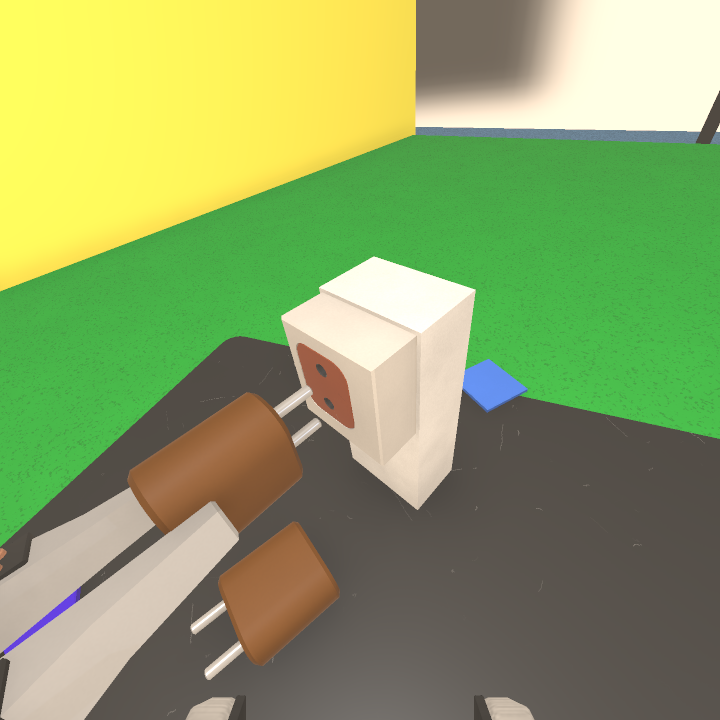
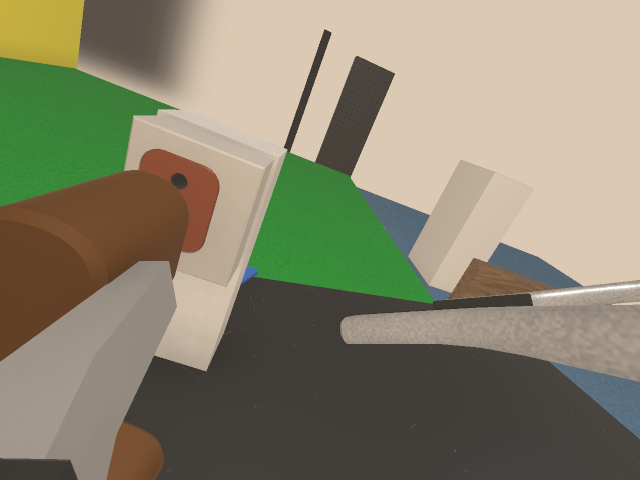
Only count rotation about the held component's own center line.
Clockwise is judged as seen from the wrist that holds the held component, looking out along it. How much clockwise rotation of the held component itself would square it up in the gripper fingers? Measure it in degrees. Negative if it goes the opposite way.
-21
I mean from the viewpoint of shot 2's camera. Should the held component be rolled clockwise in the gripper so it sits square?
no
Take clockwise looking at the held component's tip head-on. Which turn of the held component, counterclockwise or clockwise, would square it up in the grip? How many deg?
clockwise, 21 deg
